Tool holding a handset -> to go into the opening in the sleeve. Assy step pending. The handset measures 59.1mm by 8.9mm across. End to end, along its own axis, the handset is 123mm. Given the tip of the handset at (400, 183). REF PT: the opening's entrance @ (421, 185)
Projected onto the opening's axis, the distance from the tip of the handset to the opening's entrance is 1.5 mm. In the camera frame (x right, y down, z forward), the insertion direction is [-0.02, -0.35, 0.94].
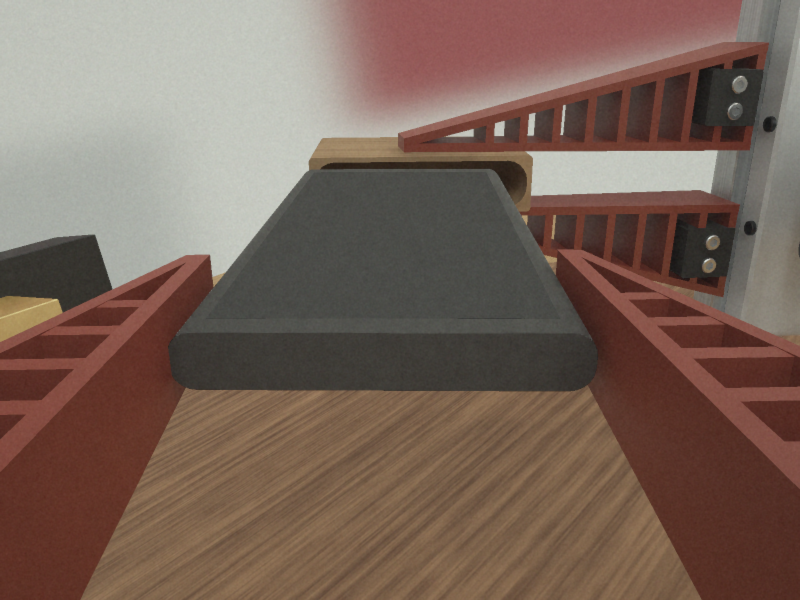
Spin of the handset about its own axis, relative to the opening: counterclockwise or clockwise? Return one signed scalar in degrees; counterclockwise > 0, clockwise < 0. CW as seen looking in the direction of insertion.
0

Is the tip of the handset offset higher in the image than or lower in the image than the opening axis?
higher

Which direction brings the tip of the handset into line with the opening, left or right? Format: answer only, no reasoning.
right

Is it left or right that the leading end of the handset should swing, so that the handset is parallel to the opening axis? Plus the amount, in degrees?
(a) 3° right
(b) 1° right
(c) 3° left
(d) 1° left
c

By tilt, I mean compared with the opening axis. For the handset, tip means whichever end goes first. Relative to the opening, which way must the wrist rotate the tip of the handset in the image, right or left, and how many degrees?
Left, 3 degrees
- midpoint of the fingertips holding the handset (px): (385, 287)
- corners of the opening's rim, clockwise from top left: (313, 162), (527, 160), (525, 206), (316, 209)
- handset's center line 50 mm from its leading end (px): (395, 226)
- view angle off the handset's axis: 11°
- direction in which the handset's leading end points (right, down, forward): [0.02, -0.35, 0.94]
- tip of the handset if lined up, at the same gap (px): (421, 186)
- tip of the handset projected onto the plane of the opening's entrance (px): (400, 182)
